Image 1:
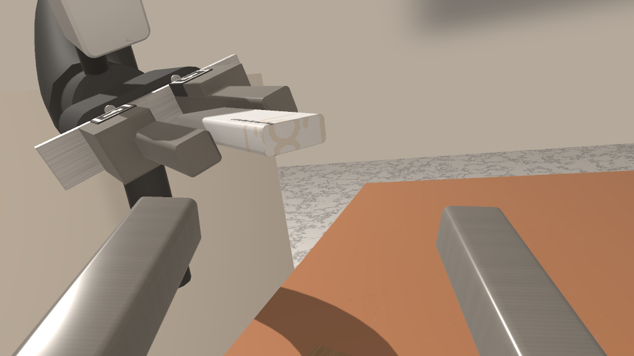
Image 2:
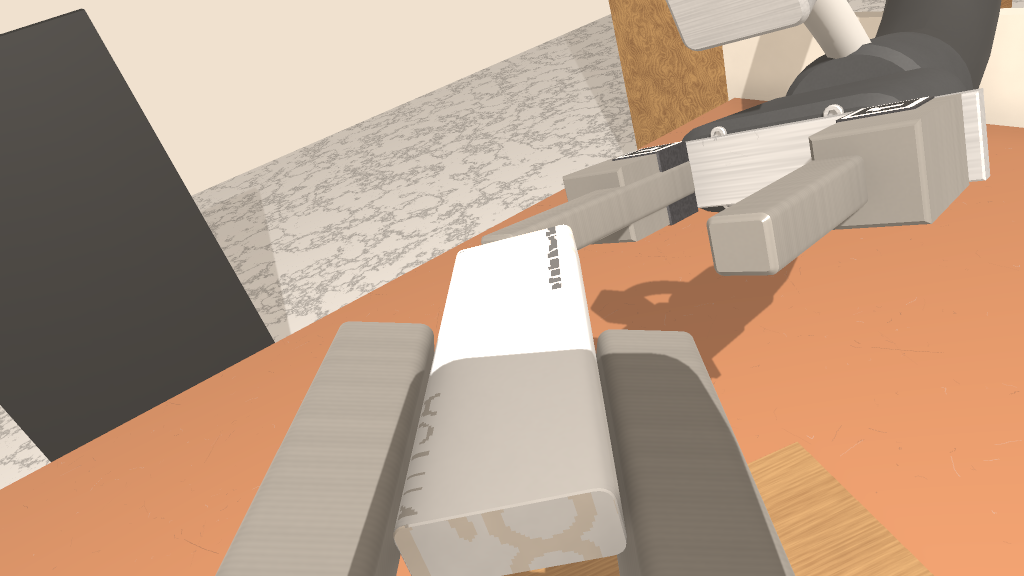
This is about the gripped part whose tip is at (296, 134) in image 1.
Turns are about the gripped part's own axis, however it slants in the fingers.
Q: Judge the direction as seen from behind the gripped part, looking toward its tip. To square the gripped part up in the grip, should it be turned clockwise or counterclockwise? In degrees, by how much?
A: Clockwise, 17 deg
